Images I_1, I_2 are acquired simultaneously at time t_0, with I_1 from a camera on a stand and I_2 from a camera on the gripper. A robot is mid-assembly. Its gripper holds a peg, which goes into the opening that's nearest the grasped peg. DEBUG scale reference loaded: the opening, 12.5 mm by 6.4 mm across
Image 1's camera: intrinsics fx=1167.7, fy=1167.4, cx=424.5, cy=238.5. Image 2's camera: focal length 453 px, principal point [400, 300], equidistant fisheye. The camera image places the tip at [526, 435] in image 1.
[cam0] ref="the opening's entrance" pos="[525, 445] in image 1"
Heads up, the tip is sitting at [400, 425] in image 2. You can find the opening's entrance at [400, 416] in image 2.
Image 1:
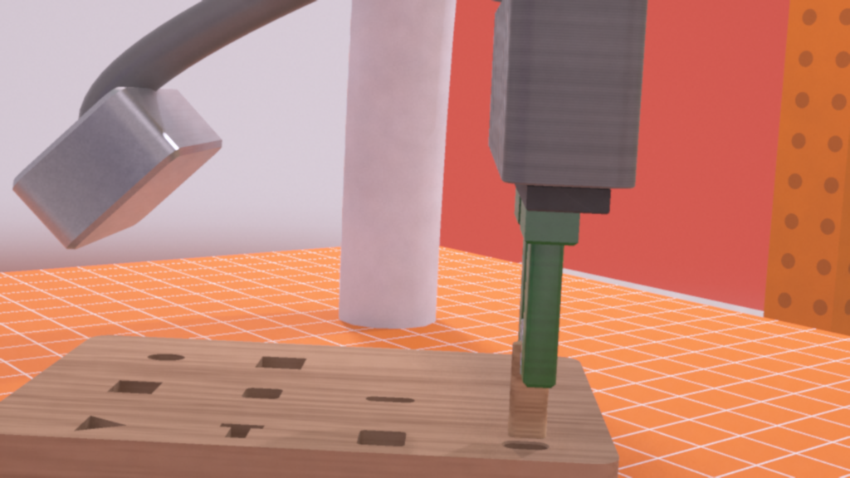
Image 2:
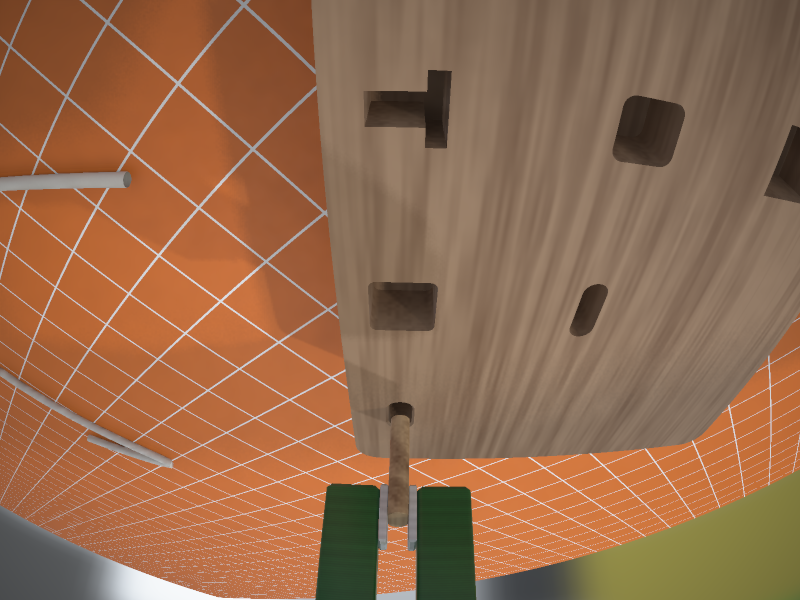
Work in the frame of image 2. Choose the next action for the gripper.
It's lined up and straight, so guide it straight in.
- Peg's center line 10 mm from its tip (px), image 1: [528, 401]
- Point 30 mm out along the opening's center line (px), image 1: [531, 342]
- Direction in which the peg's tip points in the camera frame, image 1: [-0.04, 0.99, 0.14]
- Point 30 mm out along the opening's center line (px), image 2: [397, 521]
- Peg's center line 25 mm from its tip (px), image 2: [398, 513]
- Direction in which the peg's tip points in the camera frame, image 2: [0.02, -0.69, 0.72]
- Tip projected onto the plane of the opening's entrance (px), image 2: [400, 416]
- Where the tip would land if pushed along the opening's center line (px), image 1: [526, 445]
